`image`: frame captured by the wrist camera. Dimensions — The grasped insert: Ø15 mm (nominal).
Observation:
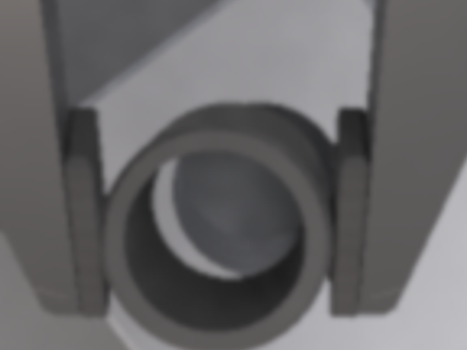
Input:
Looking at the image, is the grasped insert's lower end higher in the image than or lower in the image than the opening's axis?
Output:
Higher
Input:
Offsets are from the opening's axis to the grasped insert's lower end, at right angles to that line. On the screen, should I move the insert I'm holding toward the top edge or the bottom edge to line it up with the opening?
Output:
bottom
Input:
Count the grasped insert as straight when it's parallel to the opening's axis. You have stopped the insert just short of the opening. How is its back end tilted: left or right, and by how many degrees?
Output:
Left, 2.4°
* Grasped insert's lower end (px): (230, 201)
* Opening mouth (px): (259, 190)
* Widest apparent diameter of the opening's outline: 175 px
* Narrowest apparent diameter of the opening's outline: 173 px
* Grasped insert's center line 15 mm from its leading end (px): (219, 230)
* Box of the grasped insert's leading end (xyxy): [132, 101, 328, 297]
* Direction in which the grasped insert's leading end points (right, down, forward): [0.04, -0.26, 0.96]
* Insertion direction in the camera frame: [0.00, -0.26, 0.96]
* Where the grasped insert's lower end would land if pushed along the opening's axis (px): (232, 176)
